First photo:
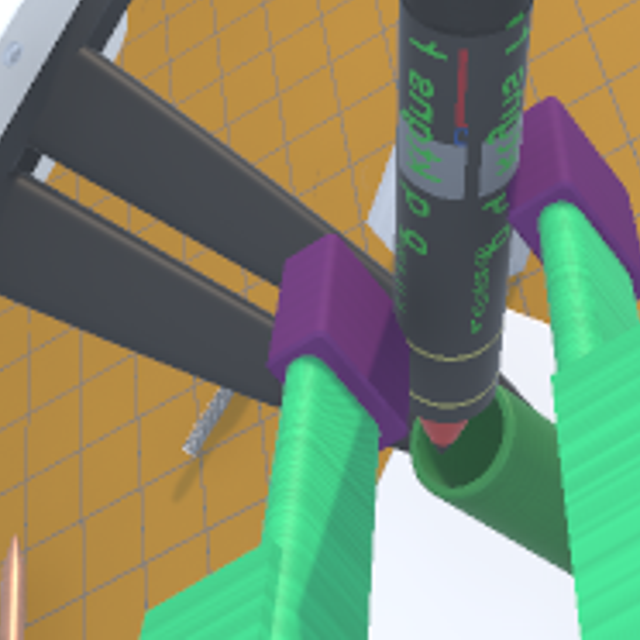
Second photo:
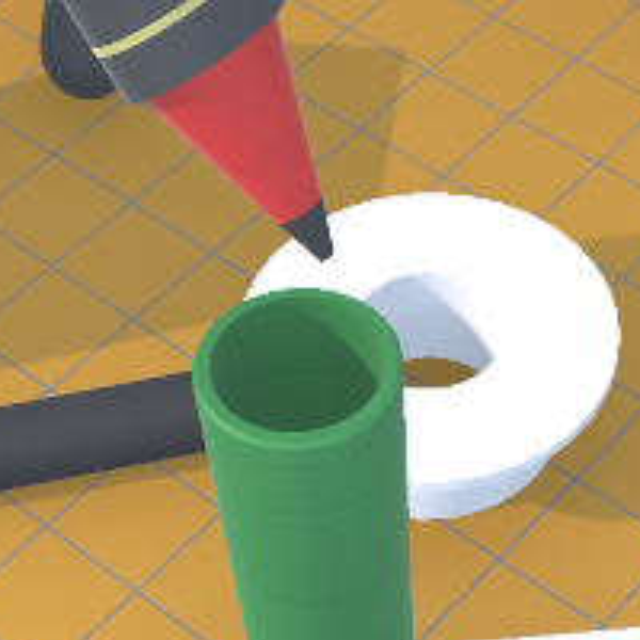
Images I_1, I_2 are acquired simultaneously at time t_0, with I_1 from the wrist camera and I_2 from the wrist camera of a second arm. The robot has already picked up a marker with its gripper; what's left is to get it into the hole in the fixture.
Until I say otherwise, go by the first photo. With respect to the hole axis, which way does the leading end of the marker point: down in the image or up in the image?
Down

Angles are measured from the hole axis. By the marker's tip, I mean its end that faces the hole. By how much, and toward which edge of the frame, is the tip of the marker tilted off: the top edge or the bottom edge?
27.0° toward the bottom edge

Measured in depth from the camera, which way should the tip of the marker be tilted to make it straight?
Toward the camera

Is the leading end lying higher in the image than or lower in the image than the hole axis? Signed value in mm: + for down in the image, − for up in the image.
+2.9

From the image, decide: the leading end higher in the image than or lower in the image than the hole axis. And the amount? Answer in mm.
Lower, 2.9 mm

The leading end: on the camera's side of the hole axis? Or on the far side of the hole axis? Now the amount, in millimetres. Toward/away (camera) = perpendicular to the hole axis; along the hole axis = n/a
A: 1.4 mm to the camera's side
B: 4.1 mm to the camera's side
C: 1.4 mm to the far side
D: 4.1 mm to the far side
B
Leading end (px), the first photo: [441, 448]
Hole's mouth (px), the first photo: [459, 434]
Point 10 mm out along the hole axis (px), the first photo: [423, 410]
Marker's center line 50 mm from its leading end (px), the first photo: [454, 218]
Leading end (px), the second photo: [327, 256]
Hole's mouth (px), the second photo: [297, 362]
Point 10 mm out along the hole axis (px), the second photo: [286, 273]
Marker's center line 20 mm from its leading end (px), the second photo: [189, 22]
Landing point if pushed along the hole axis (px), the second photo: [333, 324]
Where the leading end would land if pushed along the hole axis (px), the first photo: [469, 466]
